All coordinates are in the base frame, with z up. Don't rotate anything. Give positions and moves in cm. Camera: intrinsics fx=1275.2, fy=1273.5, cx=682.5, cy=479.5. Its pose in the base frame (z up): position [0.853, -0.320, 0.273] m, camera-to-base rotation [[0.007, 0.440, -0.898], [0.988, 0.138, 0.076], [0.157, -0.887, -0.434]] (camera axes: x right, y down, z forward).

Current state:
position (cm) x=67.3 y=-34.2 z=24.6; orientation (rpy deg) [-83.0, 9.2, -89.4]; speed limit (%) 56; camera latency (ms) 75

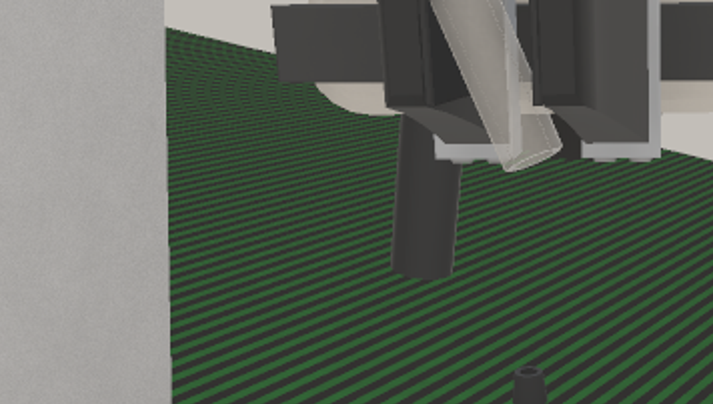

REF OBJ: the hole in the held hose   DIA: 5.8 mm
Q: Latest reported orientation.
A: [-83.0, 9.2, -89.4]

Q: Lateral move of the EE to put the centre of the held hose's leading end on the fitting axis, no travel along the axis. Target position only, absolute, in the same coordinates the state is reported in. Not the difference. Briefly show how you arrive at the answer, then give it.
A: Now at x=67.3 y=-34.2 z=24.6
Move by x=0.6 y=-0.2 z=0.0
x: 67.3 + 0.6 = 67.9
y: -34.2 - 0.2 = -34.4
z: 24.6 + 0.0 = 24.6
=> x=67.9 y=-34.4 z=24.6
